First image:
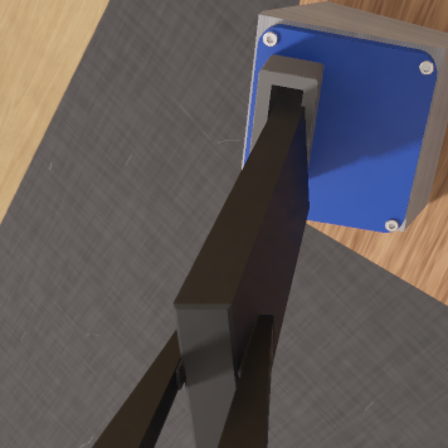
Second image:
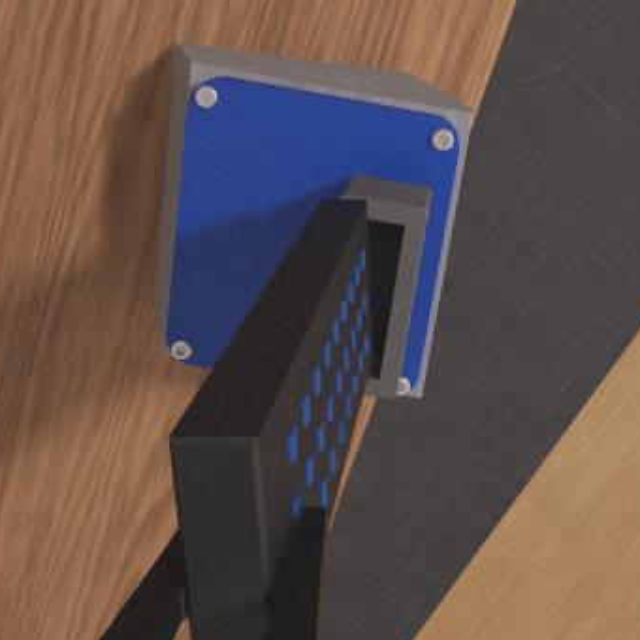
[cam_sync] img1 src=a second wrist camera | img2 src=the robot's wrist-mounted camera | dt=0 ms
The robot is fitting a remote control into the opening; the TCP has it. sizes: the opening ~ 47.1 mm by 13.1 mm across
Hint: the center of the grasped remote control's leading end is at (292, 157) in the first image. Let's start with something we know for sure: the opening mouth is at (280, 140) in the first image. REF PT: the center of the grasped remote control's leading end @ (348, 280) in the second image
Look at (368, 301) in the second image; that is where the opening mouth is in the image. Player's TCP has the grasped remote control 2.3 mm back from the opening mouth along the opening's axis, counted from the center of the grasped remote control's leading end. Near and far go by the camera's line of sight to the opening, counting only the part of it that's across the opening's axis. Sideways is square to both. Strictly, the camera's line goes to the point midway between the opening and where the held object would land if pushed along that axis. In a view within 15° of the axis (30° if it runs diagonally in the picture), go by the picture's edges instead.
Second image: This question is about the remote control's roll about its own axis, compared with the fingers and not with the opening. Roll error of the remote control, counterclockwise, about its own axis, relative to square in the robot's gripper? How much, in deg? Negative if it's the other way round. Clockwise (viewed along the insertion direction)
0
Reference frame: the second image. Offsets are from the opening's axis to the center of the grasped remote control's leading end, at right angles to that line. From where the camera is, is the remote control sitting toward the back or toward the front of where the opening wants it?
front
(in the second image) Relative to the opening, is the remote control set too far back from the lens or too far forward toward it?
Too far forward toward the lens, 4.6 mm.
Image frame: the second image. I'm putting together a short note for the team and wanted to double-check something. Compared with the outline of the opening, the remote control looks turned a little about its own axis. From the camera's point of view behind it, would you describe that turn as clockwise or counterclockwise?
Counterclockwise
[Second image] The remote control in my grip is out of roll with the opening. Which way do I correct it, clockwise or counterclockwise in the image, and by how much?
Clockwise, by 10°.
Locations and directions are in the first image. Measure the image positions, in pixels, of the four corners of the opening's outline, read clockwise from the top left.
(271, 84), (303, 90), (288, 192), (258, 187)
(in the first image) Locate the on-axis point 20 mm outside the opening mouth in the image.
(272, 159)
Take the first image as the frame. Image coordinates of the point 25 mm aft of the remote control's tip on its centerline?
(284, 183)
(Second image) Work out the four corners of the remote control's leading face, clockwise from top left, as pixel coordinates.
(324, 202), (364, 201), (370, 354), (332, 355)
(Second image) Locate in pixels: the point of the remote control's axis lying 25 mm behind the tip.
(335, 312)
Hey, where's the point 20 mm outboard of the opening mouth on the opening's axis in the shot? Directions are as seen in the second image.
(360, 327)
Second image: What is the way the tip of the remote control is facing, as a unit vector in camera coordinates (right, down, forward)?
[-0.01, -0.29, 0.96]
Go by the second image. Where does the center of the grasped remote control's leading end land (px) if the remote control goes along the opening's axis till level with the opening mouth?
(349, 277)
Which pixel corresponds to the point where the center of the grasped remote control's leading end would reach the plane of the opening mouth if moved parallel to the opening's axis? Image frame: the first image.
(293, 155)
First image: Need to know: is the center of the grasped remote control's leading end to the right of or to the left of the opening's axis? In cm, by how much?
0.74 cm right
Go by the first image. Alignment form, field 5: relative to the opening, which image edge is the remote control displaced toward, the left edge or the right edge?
Right edge
